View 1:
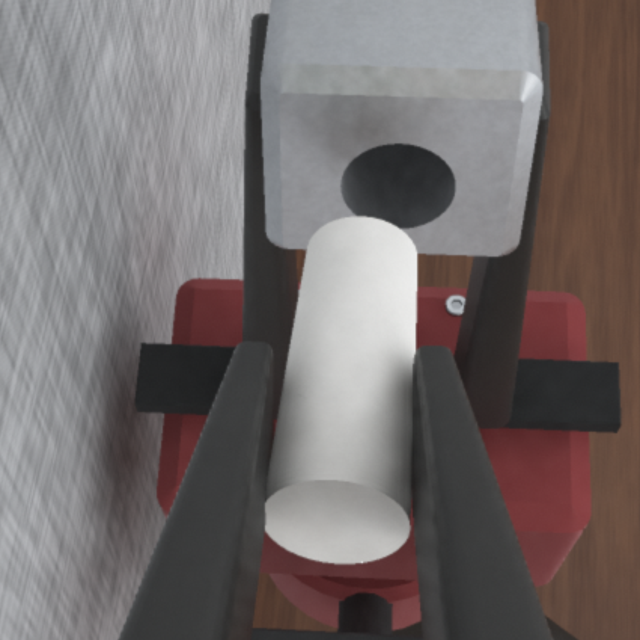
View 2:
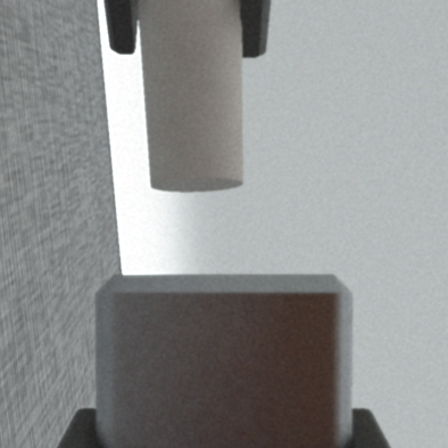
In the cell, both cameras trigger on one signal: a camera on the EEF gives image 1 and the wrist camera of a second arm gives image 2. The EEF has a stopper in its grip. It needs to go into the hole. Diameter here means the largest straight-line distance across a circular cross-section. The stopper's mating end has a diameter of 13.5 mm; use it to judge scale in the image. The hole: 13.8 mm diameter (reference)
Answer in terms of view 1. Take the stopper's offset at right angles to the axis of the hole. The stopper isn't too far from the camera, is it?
No, it isn't.
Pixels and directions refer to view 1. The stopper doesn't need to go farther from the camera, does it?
Yes, it does.
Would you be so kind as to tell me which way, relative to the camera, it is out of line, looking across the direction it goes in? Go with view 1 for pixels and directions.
Toward the camera
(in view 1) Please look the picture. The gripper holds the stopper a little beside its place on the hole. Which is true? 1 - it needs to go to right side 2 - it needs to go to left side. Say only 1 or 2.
1
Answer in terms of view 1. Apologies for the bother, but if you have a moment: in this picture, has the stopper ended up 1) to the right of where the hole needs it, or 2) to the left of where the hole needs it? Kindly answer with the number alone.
2
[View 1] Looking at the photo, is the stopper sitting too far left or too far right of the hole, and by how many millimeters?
Too far left, 4 mm
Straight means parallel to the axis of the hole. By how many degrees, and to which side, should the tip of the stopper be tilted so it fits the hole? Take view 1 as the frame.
2.3° to the left
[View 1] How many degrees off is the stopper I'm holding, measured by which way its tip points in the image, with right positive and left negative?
2.3°
